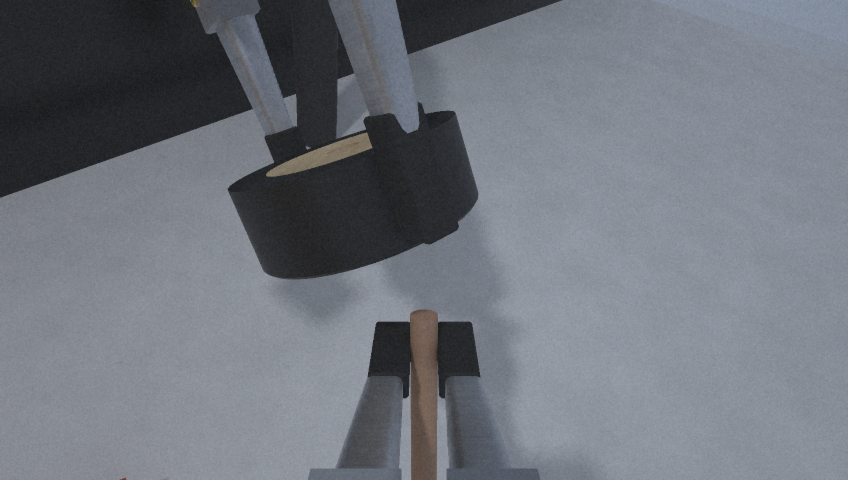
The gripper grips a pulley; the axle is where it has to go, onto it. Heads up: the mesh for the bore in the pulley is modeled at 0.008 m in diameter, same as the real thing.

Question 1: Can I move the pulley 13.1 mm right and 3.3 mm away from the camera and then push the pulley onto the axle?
No. Swing the pulley's tail end 17° right and 3° away from the camera, pivoting on its leading end. Then make that move, and slide it straight on.
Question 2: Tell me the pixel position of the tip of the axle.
(423, 314)
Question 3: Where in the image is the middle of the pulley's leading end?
(371, 227)
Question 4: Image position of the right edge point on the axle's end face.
(437, 314)
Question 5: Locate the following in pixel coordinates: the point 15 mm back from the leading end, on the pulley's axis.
(350, 169)
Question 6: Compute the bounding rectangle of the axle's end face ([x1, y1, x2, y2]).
[410, 309, 437, 320]
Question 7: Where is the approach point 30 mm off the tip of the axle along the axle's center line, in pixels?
(423, 204)
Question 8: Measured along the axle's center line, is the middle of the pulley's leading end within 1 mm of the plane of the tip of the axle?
No
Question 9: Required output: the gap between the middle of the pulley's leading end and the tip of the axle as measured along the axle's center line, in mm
25.0
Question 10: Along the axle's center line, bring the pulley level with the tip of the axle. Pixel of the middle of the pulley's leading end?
(373, 321)
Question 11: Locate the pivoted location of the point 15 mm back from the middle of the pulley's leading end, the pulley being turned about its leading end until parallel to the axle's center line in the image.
(369, 166)
